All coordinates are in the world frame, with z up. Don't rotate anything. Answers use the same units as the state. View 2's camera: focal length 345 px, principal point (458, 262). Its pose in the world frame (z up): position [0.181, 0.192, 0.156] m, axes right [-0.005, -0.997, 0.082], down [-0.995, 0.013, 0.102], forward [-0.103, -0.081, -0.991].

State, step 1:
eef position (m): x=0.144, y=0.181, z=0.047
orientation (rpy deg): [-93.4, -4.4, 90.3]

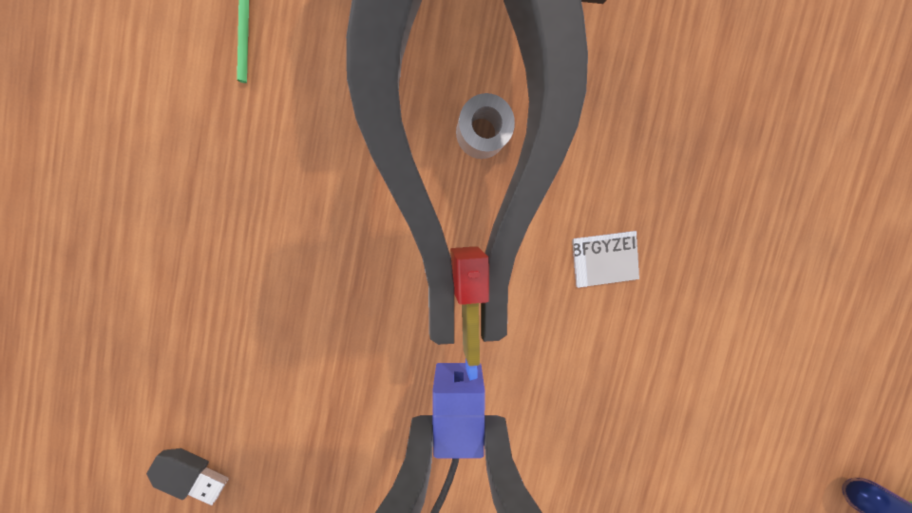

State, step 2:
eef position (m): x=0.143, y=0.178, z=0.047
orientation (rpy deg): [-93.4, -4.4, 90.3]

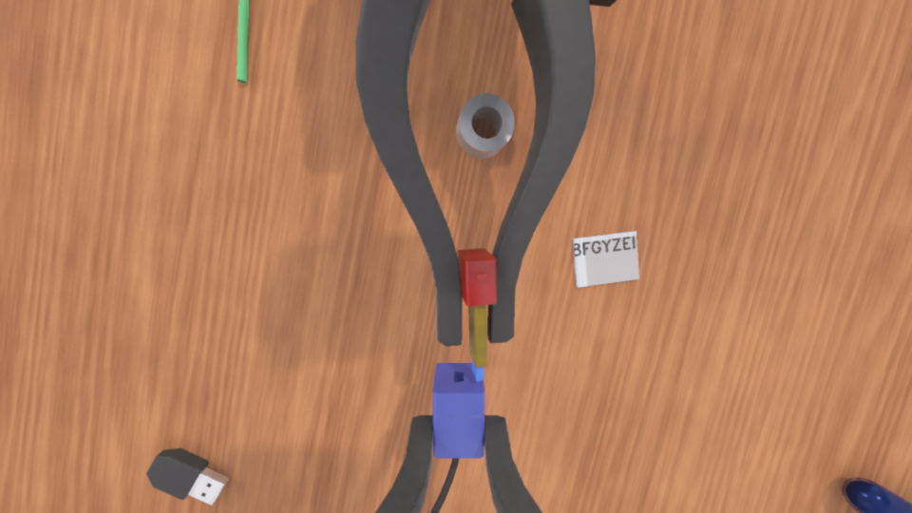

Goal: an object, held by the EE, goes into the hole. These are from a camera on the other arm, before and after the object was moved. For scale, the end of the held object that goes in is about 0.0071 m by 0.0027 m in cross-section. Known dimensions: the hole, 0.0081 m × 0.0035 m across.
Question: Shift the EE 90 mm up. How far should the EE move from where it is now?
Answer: x=0.000, y=0.000, z=0.090
